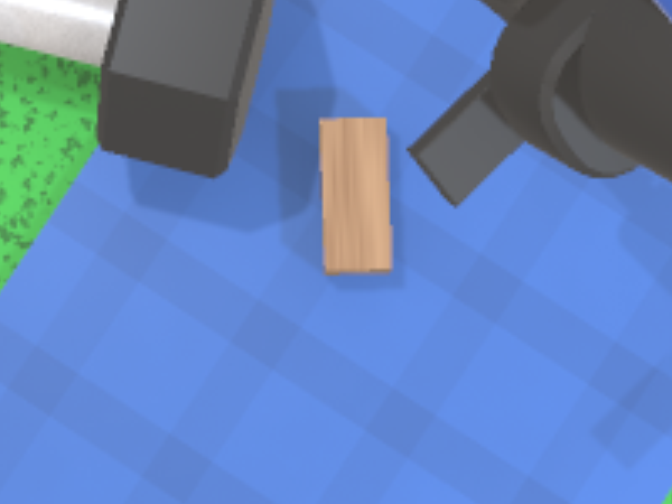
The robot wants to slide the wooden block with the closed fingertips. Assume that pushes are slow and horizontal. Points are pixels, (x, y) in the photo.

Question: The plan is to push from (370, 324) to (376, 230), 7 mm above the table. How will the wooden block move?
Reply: It slides, and turns counterclockwise by about 20° (seen from above).
